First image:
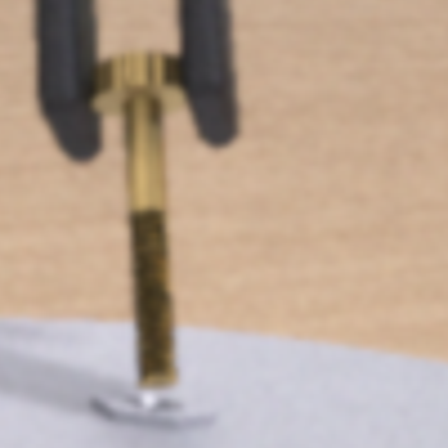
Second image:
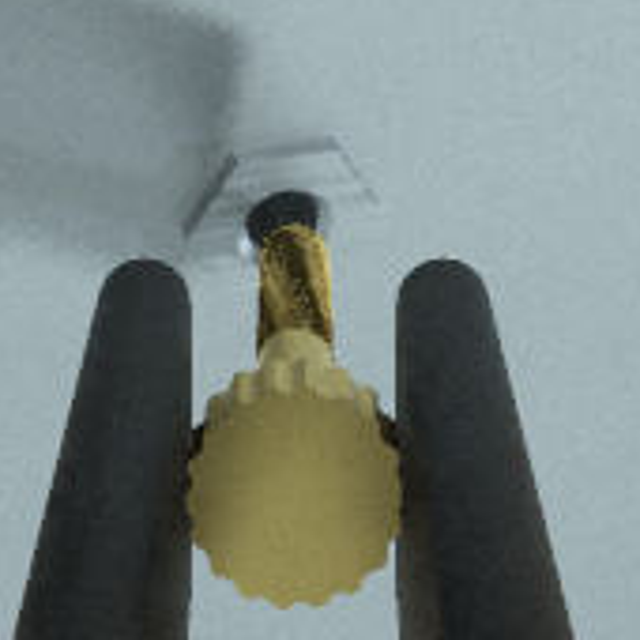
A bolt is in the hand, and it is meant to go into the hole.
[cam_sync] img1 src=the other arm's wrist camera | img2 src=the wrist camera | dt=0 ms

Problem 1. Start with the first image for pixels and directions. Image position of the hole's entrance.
(154,403)
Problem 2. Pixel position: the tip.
(158,385)
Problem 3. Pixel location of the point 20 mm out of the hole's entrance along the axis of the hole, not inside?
(178,230)
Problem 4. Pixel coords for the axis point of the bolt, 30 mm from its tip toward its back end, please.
(144,138)
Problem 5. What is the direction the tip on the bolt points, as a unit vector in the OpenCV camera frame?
[0.11, 0.91, -0.41]
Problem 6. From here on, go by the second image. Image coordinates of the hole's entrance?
(285,228)
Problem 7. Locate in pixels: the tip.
(294,257)
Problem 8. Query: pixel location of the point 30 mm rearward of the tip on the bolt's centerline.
(295,430)
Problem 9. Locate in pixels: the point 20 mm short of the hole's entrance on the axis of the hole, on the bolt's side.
(359,440)
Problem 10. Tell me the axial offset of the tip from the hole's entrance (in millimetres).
2 mm
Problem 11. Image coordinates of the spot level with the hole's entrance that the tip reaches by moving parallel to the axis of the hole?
(287,236)
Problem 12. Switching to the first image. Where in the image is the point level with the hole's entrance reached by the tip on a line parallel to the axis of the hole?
(155,404)
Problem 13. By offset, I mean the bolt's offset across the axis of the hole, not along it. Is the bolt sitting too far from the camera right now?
No
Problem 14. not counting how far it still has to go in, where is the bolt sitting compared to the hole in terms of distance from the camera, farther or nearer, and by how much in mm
nearer, 1 mm
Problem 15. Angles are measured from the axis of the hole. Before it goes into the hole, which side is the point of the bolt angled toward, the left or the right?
It's angled toward the right.
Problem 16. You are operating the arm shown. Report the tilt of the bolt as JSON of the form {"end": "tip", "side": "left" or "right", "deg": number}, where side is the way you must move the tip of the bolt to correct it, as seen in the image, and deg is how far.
{"end": "tip", "side": "left", "deg": 11}
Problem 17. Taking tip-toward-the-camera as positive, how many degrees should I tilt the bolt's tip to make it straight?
-25 degrees
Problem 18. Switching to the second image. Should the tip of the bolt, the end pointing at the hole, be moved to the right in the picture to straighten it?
No
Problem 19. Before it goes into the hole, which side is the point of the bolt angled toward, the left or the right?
It's angled toward the right.
